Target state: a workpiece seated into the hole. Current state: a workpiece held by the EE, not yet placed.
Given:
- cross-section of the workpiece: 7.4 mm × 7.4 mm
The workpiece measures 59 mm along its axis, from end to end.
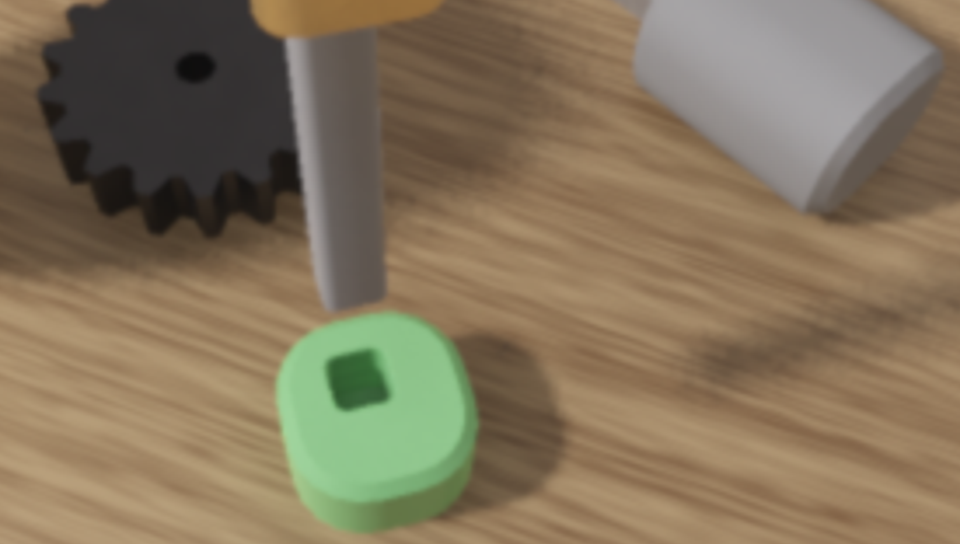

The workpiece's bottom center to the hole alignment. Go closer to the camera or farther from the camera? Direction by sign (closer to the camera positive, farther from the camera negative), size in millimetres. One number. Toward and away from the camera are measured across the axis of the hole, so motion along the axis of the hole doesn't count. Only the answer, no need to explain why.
-3.3
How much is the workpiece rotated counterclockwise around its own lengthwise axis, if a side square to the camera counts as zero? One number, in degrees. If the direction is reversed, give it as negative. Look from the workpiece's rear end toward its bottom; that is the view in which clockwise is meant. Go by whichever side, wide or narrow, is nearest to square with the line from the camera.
10
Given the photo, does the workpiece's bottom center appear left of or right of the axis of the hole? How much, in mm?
Left, 0.6 mm
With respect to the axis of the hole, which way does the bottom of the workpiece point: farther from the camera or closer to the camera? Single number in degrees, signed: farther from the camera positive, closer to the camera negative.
-5
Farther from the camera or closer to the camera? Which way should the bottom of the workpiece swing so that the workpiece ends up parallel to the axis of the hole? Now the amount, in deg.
Farther, 5°
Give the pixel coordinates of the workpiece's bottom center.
[350, 281]
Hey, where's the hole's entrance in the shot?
[360, 378]
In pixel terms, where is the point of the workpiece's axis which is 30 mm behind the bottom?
[335, 101]
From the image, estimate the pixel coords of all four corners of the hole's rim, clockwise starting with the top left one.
[322, 358], [382, 344], [398, 398], [336, 413]
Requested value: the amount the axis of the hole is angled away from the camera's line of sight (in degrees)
26°
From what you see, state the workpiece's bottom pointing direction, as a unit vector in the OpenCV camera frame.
[-0.02, 0.60, 0.80]
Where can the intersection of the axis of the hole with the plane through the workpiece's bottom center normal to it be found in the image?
[354, 256]
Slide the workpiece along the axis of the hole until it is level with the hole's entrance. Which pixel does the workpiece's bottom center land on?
[356, 401]
